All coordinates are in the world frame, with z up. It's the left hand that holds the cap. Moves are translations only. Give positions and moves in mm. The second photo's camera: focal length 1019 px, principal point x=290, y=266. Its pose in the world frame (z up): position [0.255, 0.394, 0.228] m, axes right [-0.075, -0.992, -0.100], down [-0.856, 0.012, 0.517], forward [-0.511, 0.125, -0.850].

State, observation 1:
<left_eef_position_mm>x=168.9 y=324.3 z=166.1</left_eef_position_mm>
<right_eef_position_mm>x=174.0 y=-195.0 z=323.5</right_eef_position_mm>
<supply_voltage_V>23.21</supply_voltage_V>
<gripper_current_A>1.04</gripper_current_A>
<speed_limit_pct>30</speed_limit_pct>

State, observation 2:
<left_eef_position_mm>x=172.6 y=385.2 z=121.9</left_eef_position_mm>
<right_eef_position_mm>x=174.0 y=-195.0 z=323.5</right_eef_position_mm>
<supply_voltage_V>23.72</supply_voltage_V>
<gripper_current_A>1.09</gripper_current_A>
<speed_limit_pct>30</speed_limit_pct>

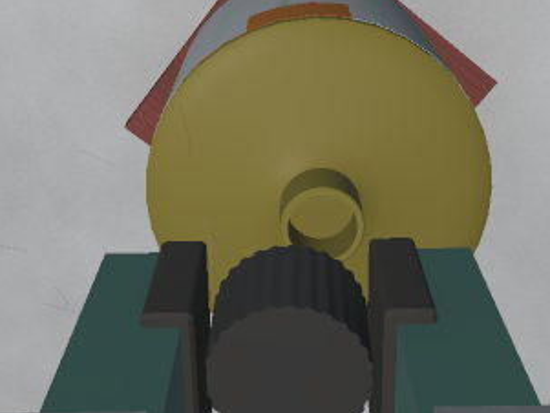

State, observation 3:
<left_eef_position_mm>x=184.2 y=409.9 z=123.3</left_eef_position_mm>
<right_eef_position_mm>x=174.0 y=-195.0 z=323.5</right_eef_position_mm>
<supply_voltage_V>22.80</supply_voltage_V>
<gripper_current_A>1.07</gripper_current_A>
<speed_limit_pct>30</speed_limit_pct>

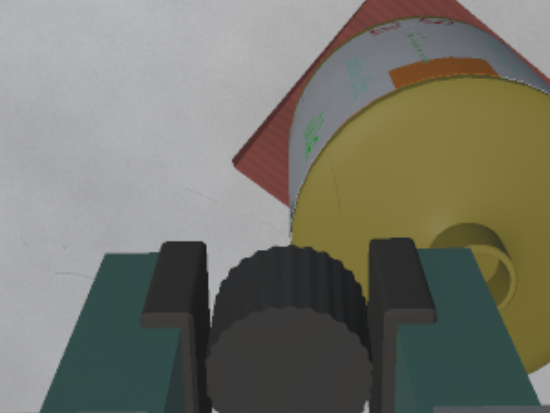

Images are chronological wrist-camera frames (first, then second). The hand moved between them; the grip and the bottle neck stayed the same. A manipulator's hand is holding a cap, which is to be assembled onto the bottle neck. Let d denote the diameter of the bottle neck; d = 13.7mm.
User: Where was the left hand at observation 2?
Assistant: x=172.6 y=385.2 z=121.9
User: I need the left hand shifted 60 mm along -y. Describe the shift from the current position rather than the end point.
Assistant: x=0.0 y=-60.0 z=0.0
